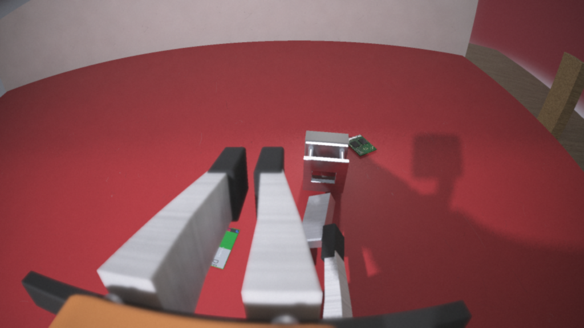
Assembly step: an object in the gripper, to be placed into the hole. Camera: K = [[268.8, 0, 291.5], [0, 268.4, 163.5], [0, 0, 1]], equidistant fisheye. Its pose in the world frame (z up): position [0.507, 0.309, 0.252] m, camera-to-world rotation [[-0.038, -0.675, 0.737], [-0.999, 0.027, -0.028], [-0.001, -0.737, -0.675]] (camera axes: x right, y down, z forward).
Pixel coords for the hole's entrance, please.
[323, 177]
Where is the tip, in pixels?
[322, 198]
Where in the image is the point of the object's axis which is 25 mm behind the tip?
[317, 219]
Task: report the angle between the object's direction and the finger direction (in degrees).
6 degrees
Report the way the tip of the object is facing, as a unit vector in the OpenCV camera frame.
[0.23, -0.66, 0.71]
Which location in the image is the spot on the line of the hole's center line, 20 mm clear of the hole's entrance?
[322, 192]
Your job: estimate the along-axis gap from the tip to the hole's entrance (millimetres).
26.3 mm
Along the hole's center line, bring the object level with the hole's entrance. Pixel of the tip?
[323, 177]
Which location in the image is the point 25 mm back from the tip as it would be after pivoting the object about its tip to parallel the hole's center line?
[321, 220]
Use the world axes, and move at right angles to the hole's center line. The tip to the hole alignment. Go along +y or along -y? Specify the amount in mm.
0.0 mm
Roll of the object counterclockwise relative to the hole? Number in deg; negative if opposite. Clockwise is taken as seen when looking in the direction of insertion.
+28
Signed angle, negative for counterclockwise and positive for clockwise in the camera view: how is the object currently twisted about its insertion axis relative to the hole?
-28°
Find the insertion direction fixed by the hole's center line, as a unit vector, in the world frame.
[0.99, -0.16, 0.00]
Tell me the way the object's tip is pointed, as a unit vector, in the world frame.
[0.96, -0.27, 0.00]
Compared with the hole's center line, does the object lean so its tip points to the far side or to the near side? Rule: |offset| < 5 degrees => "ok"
ok
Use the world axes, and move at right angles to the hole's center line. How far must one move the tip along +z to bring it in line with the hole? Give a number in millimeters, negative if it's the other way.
+0.8
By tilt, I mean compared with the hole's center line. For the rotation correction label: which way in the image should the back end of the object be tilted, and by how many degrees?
Right, 6°
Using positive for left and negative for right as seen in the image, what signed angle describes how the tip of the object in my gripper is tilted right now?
-6°
